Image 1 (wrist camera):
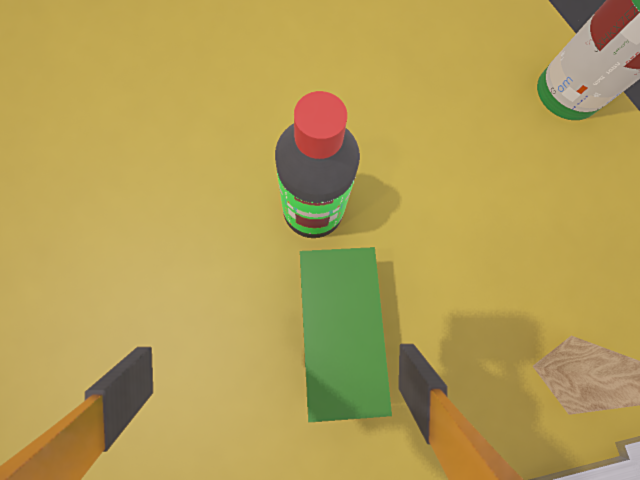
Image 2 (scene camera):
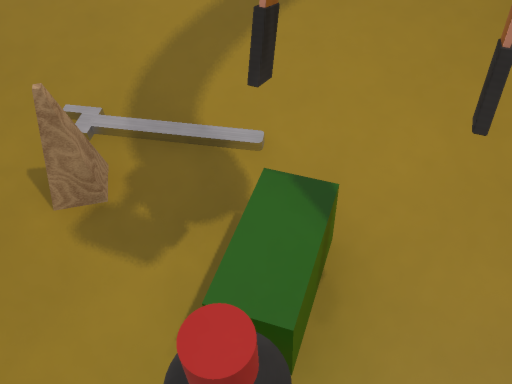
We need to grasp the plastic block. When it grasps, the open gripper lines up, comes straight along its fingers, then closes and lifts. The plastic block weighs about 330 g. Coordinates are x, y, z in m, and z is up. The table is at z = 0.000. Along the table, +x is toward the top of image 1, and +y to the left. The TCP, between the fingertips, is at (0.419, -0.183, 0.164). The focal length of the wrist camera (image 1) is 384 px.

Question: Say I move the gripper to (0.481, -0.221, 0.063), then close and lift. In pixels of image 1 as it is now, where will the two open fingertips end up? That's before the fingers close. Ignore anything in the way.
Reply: (274, 264) and (413, 264)

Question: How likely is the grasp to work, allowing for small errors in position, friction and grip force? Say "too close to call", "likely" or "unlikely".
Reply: too close to call

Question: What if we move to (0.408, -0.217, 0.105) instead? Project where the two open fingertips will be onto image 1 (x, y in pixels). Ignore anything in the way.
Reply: (257, 382) and (436, 380)

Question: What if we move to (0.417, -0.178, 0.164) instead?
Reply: (140, 375) and (387, 372)

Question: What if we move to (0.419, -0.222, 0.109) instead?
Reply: (266, 362) and (444, 359)

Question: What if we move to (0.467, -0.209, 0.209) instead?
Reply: (201, 219) and (505, 220)

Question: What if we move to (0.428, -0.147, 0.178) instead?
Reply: (41, 346) and (310, 343)

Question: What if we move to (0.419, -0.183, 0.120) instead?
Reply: (186, 363) and (378, 361)

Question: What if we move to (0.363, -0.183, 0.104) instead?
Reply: (185, 479) and (376, 474)

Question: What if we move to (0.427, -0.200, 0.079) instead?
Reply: (234, 346) and (391, 344)
